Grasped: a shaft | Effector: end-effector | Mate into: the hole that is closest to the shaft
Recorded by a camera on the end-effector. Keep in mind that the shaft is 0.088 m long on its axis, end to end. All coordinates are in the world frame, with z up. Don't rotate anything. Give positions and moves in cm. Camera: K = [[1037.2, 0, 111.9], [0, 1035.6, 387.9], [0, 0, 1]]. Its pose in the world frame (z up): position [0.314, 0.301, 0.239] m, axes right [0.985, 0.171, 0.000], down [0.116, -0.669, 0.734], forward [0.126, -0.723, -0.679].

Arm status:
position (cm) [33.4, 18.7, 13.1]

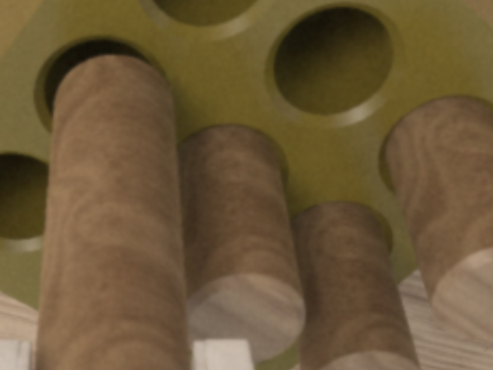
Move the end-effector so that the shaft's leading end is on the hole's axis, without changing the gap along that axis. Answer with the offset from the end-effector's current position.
[-0.2, -0.1, 0.0]
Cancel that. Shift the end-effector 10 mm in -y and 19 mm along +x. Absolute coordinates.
[35.3, 17.7, 13.1]
